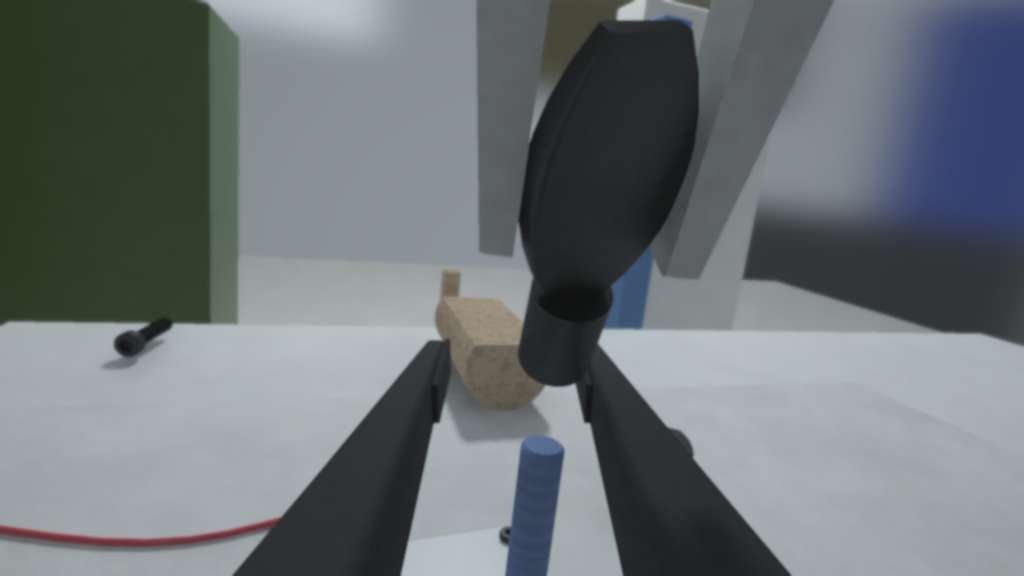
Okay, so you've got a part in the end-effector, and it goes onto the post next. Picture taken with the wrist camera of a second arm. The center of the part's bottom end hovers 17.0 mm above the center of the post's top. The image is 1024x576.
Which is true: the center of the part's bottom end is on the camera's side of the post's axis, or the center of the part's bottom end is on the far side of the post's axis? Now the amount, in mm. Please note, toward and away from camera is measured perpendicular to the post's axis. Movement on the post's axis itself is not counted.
far side, 5 mm
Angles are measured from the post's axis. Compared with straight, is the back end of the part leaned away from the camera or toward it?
Toward the camera
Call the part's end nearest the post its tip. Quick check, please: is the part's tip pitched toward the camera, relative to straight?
No
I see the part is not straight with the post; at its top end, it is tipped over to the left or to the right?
It is tipped to the right.
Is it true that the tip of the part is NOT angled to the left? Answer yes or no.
no
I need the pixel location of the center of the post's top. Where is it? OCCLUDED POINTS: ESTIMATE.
(543, 444)
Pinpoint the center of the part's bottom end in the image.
(553, 356)
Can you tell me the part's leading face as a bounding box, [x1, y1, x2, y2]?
[517, 328, 589, 387]
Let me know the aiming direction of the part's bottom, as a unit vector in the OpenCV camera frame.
[-0.11, 0.69, 0.71]
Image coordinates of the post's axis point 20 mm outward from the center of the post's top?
(555, 351)
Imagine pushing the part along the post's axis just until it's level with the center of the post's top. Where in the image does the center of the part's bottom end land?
(543, 433)
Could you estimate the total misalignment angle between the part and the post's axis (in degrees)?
33.7°
